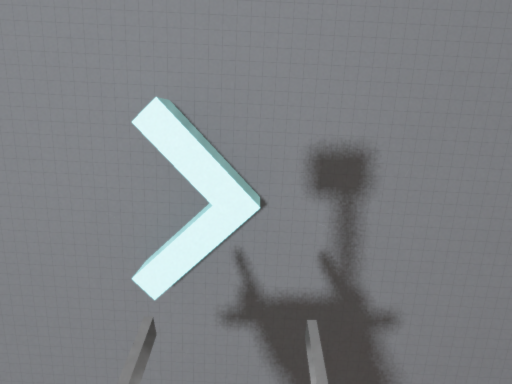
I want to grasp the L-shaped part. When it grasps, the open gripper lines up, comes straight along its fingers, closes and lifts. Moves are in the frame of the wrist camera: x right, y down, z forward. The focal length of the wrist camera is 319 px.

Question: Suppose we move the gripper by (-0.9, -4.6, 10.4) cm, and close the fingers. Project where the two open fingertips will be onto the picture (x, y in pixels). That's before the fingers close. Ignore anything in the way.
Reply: (188, 199) and (270, 200)

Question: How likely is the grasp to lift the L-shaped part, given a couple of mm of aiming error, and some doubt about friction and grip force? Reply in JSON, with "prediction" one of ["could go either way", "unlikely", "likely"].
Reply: {"prediction": "likely"}

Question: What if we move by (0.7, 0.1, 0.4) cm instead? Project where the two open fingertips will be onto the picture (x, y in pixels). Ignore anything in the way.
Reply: (177, 320) and (322, 323)

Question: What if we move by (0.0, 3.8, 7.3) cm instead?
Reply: (193, 336) and (287, 338)

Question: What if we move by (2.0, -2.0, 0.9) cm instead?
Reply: (209, 266) and (349, 268)

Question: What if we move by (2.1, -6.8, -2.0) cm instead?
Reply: (199, 139) and (378, 142)

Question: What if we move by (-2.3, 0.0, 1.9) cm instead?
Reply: (117, 306) and (247, 309)

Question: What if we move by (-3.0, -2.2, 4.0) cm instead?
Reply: (121, 249) and (234, 251)

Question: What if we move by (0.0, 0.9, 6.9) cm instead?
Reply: (191, 291) and (287, 292)

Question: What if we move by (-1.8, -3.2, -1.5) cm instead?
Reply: (88, 248) and (258, 251)
